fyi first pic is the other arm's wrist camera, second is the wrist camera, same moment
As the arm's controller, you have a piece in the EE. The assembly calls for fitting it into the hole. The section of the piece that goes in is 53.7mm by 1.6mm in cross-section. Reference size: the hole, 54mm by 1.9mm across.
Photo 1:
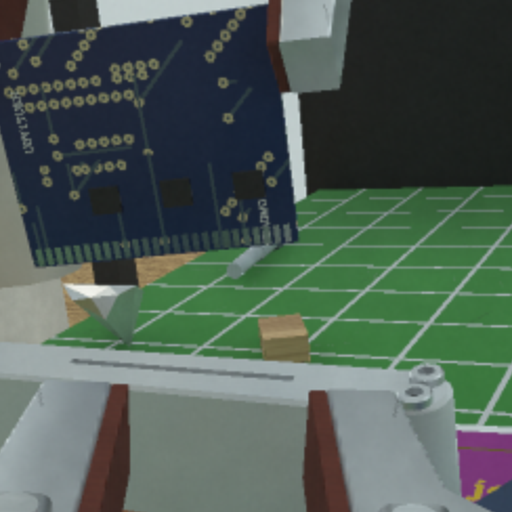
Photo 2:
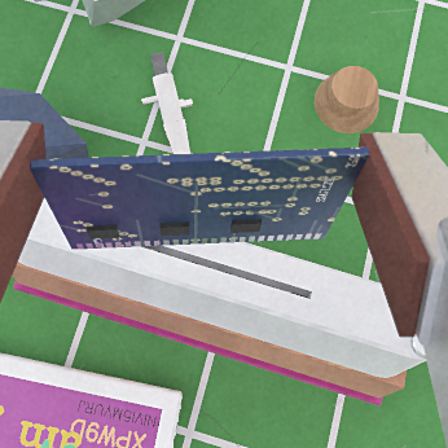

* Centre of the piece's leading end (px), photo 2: [198, 240]
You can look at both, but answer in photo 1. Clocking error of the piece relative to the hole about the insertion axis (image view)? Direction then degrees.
CCW 19.6 deg
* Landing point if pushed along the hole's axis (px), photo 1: [188, 363]
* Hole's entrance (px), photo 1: [175, 369]
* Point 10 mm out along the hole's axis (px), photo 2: [206, 250]
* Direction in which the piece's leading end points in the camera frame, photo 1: [0.15, 0.88, 0.45]
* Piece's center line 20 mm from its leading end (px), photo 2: [199, 208]
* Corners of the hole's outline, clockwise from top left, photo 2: [104, 227], [310, 291], [308, 298], [101, 234]
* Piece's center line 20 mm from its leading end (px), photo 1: [145, 155]
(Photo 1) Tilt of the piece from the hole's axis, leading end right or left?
Left
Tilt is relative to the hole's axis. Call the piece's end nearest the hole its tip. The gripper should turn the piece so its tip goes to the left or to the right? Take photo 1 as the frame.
So the tip goes to the right.
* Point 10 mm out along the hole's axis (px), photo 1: [165, 326]
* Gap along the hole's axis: 24.7 mm
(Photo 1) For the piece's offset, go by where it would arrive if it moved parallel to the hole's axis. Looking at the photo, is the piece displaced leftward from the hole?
No
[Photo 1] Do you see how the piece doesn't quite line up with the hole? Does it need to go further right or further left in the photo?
It needs to go further left.
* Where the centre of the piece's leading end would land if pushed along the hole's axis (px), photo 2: [195, 271]
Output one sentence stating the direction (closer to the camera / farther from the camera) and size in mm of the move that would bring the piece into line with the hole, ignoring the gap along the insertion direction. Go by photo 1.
Move it 1.4 mm closer to the camera.
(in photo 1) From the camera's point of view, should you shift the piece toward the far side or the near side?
The near side
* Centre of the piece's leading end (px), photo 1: [164, 254]
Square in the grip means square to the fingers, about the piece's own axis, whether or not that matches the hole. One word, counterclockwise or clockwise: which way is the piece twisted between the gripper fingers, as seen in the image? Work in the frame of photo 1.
counterclockwise
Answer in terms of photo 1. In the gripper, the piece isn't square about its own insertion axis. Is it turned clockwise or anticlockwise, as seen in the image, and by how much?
anticlockwise, 4.3°
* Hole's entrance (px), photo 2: [204, 262]
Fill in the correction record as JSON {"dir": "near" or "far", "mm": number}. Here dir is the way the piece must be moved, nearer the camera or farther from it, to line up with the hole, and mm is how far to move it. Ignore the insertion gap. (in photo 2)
{"dir": "far", "mm": 2.5}
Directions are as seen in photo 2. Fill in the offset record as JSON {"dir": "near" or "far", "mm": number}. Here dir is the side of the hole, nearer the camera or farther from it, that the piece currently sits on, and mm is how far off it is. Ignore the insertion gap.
{"dir": "near", "mm": 2.5}
